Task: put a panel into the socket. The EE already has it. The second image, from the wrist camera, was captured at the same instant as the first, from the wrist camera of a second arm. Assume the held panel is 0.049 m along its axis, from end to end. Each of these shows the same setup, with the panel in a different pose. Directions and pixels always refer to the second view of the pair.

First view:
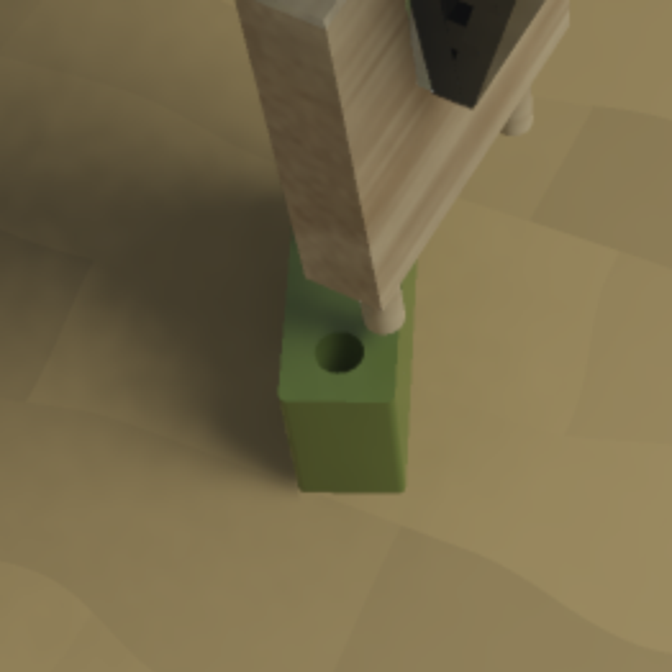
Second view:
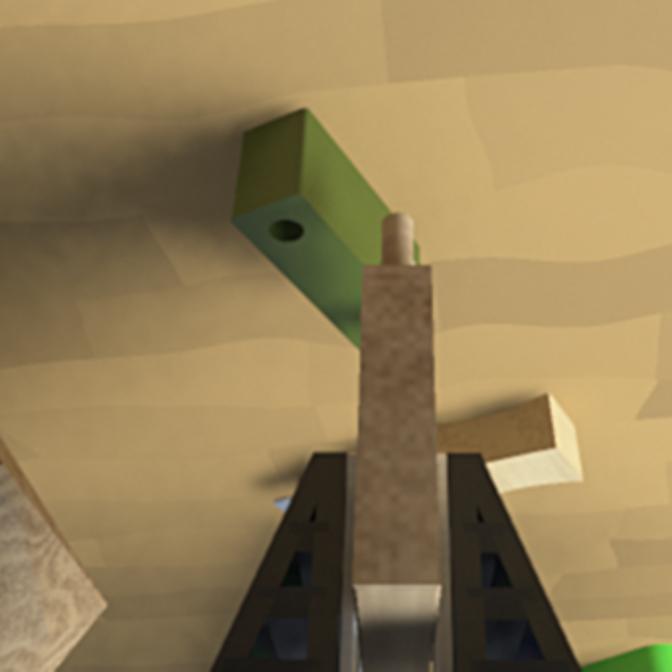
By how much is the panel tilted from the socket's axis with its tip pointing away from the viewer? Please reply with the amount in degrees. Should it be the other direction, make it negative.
-3
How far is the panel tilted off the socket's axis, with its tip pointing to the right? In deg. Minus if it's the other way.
1
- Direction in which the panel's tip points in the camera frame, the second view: [0.01, -0.74, 0.67]

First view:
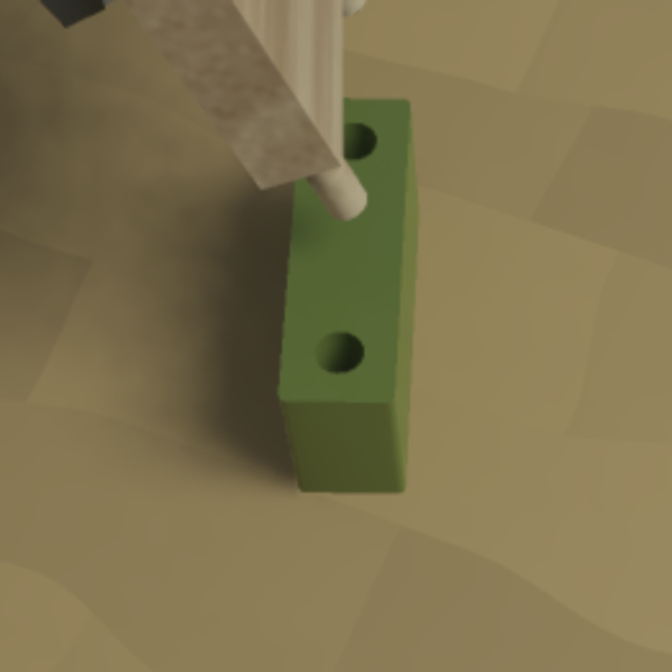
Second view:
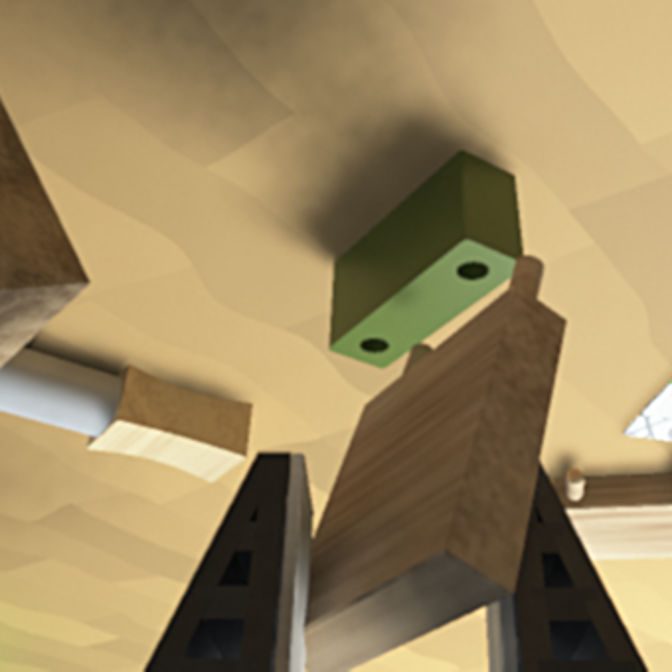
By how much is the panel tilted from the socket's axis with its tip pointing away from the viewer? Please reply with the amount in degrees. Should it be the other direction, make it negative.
12
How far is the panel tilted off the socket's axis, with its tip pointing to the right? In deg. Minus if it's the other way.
15
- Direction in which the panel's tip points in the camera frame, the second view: [0.28, -0.58, 0.77]

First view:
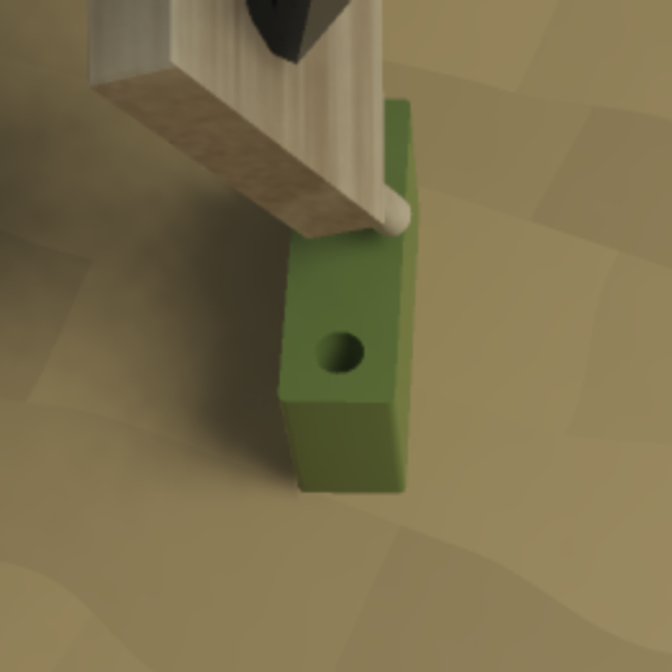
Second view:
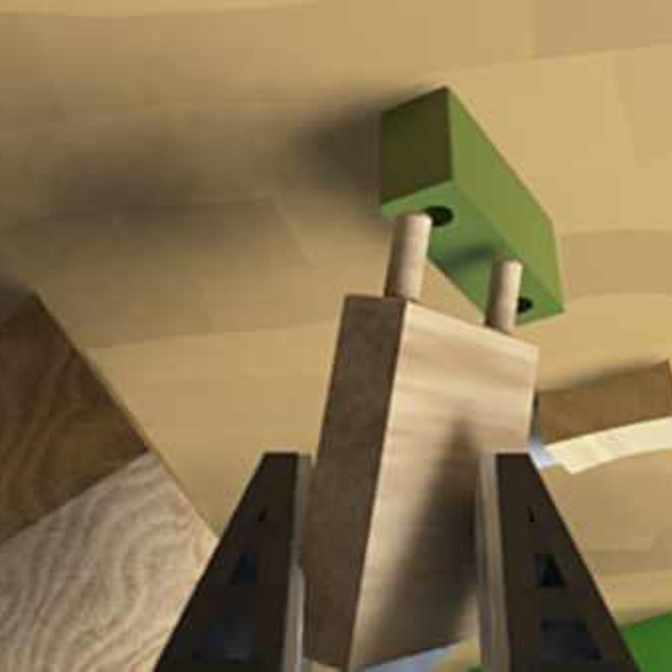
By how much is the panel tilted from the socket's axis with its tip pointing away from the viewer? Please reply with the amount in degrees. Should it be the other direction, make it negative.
-25
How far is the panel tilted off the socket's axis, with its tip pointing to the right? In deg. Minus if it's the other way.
12
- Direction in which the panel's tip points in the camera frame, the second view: [0.16, -0.95, 0.25]
